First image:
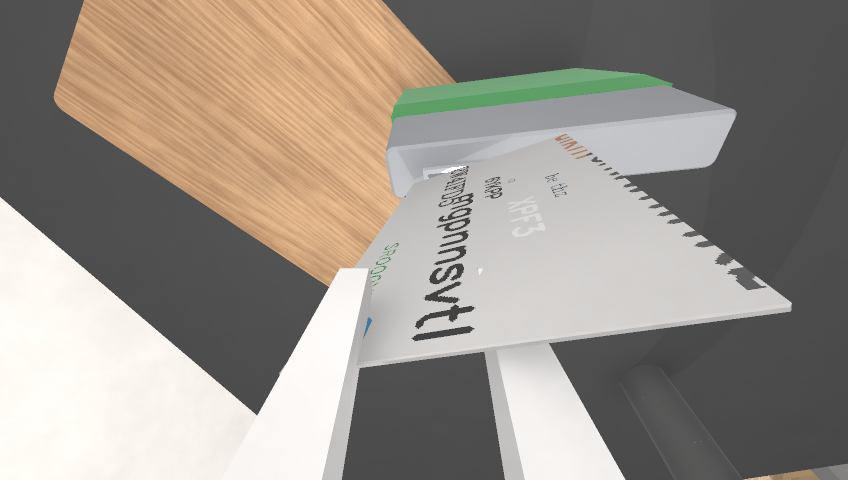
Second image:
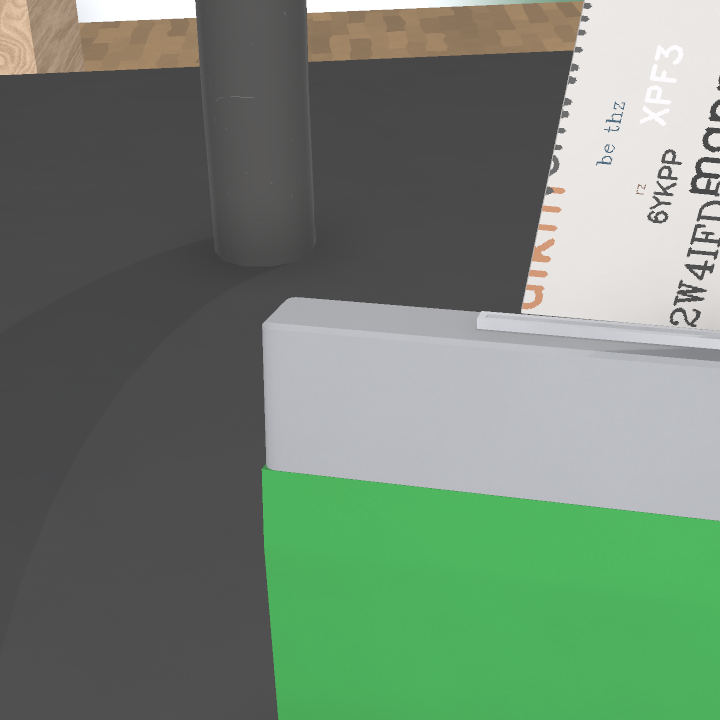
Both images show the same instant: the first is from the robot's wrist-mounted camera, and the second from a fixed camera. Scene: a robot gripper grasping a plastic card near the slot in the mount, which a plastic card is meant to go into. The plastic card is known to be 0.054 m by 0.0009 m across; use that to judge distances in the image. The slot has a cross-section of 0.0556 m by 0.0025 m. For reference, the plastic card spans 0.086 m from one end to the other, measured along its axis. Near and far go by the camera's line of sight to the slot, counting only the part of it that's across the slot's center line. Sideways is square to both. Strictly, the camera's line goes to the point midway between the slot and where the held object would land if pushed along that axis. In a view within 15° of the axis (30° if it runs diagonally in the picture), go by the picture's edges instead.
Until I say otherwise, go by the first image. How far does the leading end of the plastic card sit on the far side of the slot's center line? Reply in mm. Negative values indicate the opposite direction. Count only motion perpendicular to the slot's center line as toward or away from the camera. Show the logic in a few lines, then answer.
The first image: leading end at (483, 161), slot at (503, 169)
The second image: leading end at (643, 323), slot at (609, 325)
Let g be the gap along the axis, d the offset away from the first image's camera, and s the offset to the right in the first image
s ≈ -5.2 mm
In the first image it looks -5.6 mm out along the axis: 0.48 g + 0.88 d + 0.04 s = -5.6
In the second image it looks 0.9 mm out along the axis: 0.94 g + 0.32 d - 0.1 s = 0.9
Solving: g = 3.1 mm, d = -7.8 mm
So: -7.8
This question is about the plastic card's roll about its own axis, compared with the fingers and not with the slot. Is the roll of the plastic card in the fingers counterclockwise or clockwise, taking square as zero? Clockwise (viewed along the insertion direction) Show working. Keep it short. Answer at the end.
Across its leading end, its midline runs from (417, 183) to (561, 136)
Square in the fingers, that would run from (412, 158) to (561, 164)
So it's rolled about 21° counterclockwise
So: counterclockwise
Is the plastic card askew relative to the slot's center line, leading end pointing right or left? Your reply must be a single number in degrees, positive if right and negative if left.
5
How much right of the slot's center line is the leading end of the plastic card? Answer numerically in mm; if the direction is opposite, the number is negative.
-5.2
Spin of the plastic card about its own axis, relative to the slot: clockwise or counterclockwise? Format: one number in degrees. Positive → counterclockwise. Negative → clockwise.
16
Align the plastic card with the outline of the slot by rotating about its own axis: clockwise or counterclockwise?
clockwise
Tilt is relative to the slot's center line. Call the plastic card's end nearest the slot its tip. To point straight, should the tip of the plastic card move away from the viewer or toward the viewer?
toward
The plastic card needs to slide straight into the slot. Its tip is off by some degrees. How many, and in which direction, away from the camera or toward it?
14 degrees, away from the camera.
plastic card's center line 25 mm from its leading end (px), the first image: (482, 182)
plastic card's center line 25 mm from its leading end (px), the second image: (669, 223)
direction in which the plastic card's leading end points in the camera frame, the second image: [-0.11, 0.82, 0.56]
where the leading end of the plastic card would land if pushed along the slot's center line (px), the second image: (642, 336)
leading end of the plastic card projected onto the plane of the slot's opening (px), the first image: (482, 157)
